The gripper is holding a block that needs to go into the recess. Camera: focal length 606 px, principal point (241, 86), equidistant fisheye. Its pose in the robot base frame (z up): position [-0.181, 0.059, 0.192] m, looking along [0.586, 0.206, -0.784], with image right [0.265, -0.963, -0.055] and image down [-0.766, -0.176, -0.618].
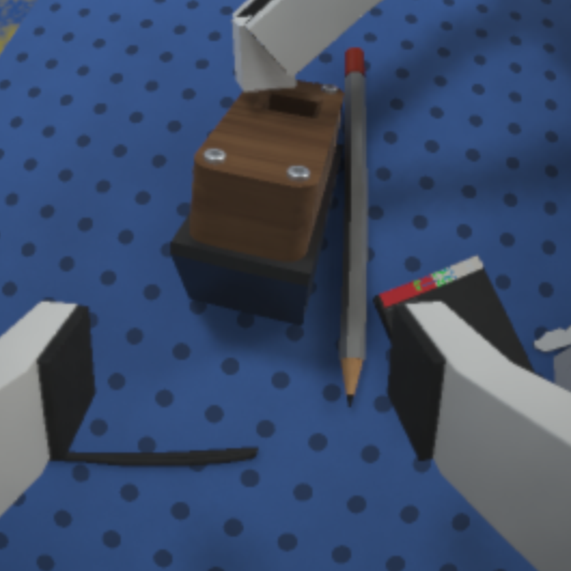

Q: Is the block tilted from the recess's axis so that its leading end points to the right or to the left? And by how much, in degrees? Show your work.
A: Leading end at (265, 84)
10 mm back along its center line: (263, 52)
If it were straight, that would be at (268, 54)
The difference has a component of 5.5 px to the left
At about 3.26 px/mm, that's 5.5 / 3.26 = 1.7 mm
Its back end leans asin(1.7 / 10) = 10° that way, so its leading end points to the right
Answer: right, 10°

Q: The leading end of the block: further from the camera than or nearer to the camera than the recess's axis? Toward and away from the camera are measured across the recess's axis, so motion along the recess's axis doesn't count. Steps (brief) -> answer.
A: Leading end at (265, 84), recess at (290, 101)
Gap along the axis ≈ 7.7 mm
Pushed straight in, it lands at (262, 107)
Its miss has a component of 9.1 px nearer to the camera
Scale that way ≈ 1.18 px/mm
Offset = 9.1 / 1.18 = 7.7 mm
Answer: nearer

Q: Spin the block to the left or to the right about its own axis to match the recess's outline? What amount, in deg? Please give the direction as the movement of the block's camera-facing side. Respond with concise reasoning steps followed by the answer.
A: Across its leading end, its midline runs from (241, 86) to (288, 82)
Matched to the recess, that would run from (242, 84) to (288, 84)
So it's rolled about 23° to the right
Answer: left, 23°

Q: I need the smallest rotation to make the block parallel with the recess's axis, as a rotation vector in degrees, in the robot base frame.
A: [9, -5, -6]

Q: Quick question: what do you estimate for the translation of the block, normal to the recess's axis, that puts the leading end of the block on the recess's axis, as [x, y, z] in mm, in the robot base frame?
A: [7.6, -7.5, -4.7]

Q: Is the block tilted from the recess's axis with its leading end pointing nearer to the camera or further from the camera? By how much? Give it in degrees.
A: nearer, 7°

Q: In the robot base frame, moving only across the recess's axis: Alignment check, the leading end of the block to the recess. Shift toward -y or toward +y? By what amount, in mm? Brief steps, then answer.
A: Move to the right ≈ 8.8 mm, along [0.13, -0.99, -0.08]
Move further from the camera ≈ 7.7 mm, along [0.84, 0.16, -0.52]
y: 8.8 × -0.99 + 7.7 × 0.16 = -7.5 mm
Answer: -y, 7.5 mm

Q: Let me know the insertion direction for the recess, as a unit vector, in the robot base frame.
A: [-0.53, 0.00, -0.85]

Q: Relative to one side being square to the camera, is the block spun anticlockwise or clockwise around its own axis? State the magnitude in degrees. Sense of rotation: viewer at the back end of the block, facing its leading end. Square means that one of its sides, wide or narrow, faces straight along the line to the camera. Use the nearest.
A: anticlockwise, 10°
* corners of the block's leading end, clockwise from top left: (238, 81), (283, 77), (293, 87), (245, 92)
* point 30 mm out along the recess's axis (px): (302, 12)
